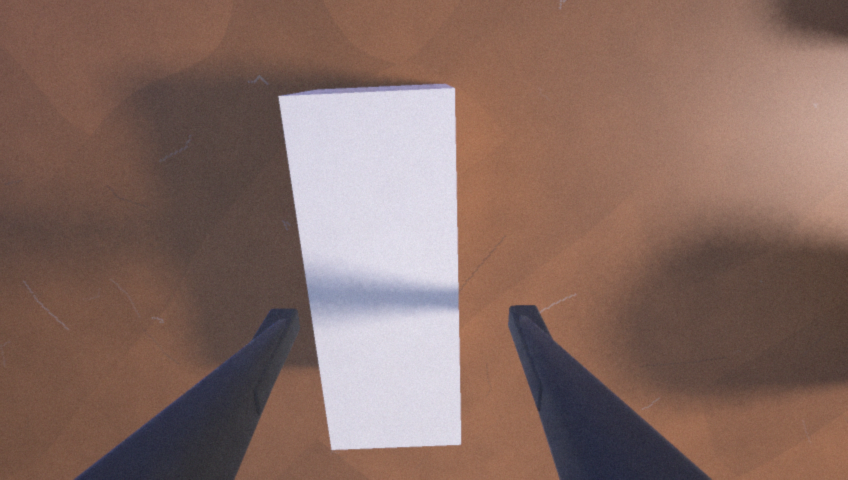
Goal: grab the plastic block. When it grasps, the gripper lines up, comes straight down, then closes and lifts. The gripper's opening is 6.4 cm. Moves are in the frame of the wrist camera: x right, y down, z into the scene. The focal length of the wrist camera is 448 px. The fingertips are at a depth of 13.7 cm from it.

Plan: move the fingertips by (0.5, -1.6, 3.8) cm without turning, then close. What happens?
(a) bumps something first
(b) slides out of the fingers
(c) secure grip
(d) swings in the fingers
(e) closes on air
a

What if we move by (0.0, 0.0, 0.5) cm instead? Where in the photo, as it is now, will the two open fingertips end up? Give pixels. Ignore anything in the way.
(304, 316) and (505, 313)

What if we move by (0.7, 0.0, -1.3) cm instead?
(312, 327) and (543, 324)

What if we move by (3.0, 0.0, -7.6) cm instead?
(366, 417) and (831, 410)

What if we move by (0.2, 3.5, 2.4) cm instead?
(324, 404) and (501, 401)

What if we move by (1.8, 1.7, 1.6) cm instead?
(366, 359) and (553, 356)

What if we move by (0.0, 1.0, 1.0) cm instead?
(306, 345) and (501, 342)

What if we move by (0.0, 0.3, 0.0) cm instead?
(299, 329) and (508, 326)
